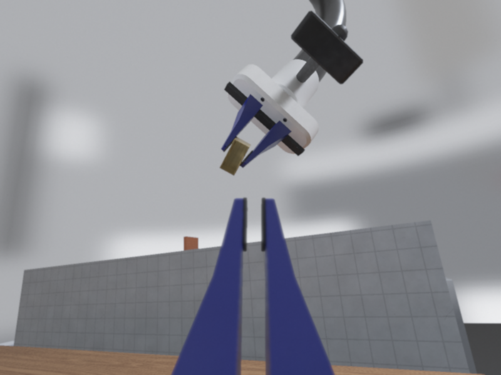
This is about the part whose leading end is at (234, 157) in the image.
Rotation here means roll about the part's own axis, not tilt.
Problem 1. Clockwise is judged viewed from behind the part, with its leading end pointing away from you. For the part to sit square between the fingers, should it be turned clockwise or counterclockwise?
counterclockwise
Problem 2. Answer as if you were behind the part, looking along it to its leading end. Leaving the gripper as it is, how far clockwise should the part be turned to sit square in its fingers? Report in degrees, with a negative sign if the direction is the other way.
-13
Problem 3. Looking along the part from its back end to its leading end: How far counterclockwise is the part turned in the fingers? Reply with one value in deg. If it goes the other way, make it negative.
-13
